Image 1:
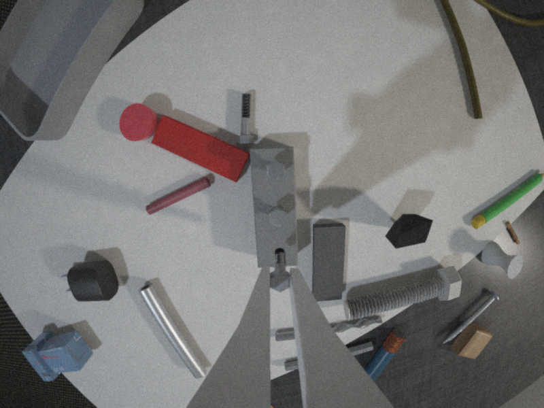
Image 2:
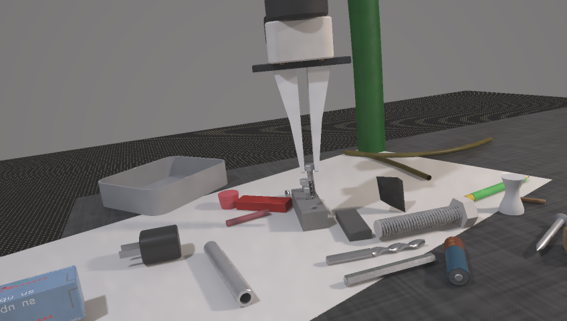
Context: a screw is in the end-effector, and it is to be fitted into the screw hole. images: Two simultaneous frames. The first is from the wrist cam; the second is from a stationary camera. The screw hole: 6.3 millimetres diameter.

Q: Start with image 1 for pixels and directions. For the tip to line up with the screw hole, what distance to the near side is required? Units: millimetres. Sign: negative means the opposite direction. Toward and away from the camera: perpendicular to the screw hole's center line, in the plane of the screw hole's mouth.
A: -2.2
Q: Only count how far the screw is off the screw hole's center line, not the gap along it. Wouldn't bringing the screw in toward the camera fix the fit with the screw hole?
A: No
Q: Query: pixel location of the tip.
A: (280, 256)
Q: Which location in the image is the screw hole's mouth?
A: (279, 253)
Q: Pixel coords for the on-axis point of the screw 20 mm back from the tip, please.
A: (280, 272)
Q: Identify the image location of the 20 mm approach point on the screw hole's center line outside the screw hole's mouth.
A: (280, 266)
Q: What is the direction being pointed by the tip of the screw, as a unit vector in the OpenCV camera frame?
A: [0.04, -0.20, 0.98]
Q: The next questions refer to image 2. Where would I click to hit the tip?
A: (313, 195)
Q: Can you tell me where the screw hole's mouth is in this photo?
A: (314, 207)
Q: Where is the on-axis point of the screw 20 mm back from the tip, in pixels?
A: (310, 176)
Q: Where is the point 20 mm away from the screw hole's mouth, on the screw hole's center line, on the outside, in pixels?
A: (312, 188)
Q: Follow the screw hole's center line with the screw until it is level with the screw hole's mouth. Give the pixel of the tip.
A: (313, 206)
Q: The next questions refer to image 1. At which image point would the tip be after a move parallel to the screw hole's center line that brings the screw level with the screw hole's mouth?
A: (279, 249)
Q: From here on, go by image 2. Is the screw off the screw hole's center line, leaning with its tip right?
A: yes
